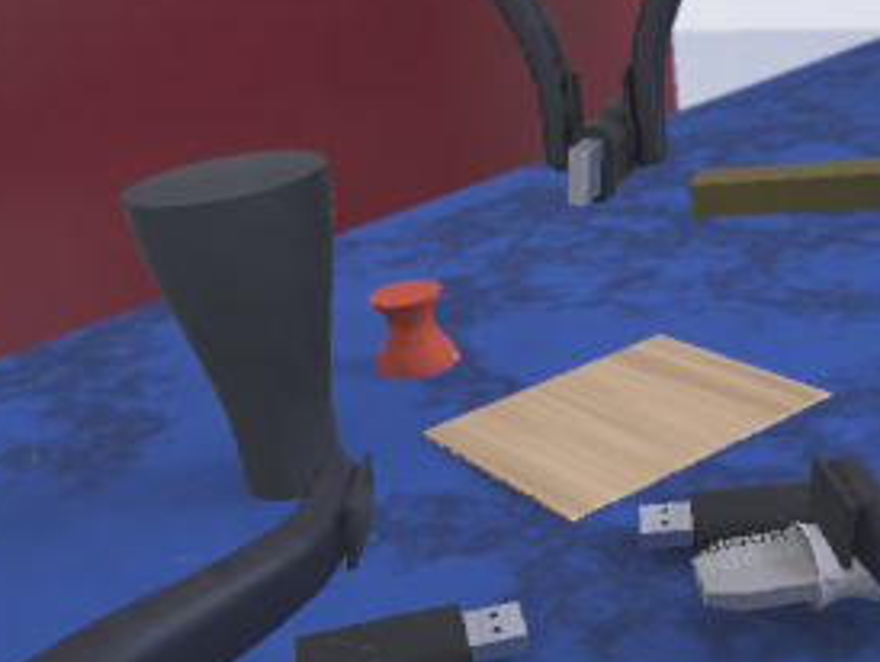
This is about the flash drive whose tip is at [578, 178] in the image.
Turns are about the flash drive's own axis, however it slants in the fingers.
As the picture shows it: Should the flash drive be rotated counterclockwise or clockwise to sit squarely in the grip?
counterclockwise
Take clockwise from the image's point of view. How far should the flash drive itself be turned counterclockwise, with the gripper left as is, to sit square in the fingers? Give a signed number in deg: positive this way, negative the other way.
+8
